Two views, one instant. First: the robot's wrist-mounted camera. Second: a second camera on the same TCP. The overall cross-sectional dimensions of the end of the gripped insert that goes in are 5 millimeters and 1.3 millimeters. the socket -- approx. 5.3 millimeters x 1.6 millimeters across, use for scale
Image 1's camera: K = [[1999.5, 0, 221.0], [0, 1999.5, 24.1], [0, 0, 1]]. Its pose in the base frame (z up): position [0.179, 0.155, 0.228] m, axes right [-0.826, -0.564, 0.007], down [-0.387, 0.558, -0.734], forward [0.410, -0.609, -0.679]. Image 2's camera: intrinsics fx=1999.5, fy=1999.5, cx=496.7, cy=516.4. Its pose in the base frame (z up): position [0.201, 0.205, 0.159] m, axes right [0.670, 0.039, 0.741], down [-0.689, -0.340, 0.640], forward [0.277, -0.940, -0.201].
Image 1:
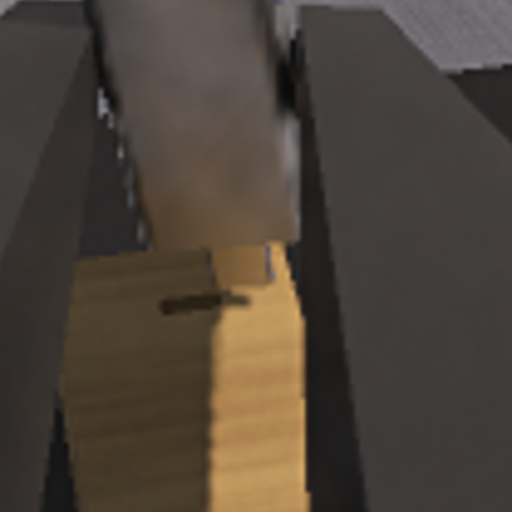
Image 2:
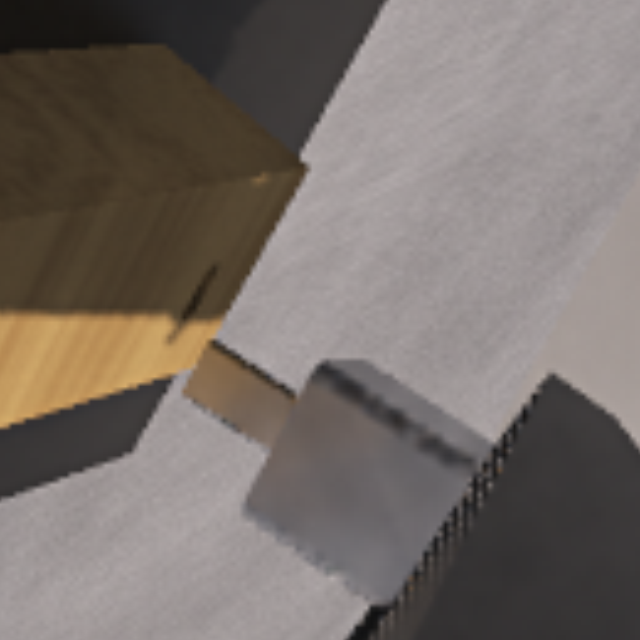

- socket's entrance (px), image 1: (190, 303)
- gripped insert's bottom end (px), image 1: (244, 281)
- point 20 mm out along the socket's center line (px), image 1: (189, 130)
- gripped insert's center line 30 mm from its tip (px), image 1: (188, 11)
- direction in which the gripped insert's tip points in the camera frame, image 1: [0.14, 0.71, 0.69]
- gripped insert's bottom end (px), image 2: (198, 367)
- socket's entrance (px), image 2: (200, 292)
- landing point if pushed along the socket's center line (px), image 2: (165, 338)
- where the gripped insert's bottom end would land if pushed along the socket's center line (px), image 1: (243, 309)
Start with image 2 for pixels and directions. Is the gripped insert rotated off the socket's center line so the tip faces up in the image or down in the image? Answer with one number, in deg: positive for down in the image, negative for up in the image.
7
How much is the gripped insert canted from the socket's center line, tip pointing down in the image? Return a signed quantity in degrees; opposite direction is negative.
7
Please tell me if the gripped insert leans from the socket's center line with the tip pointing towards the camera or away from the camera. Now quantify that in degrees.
away, 4°
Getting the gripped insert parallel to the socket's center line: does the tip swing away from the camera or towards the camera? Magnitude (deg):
towards, 4°
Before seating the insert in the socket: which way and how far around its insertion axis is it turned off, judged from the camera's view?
clockwise 12°
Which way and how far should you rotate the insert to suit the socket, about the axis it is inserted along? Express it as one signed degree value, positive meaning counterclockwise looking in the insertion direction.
+12°
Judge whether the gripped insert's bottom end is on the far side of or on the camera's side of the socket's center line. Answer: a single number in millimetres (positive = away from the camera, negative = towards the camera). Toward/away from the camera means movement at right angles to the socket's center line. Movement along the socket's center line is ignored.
0.9
